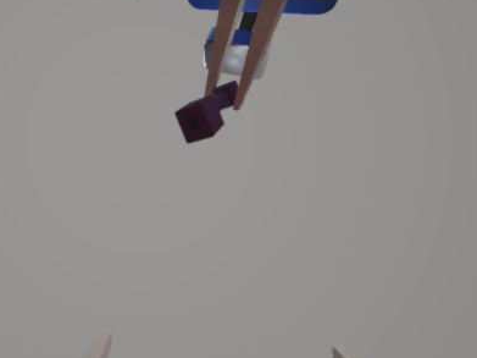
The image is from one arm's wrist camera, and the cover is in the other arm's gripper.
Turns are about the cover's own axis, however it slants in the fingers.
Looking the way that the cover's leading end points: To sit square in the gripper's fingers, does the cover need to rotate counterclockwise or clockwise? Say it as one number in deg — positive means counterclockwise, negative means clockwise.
29
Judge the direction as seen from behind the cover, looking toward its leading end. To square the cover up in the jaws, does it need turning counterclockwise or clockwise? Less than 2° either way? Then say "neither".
Counterclockwise
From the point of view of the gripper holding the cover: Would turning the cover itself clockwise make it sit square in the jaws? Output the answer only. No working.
No
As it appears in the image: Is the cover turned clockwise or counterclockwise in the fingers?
Counterclockwise
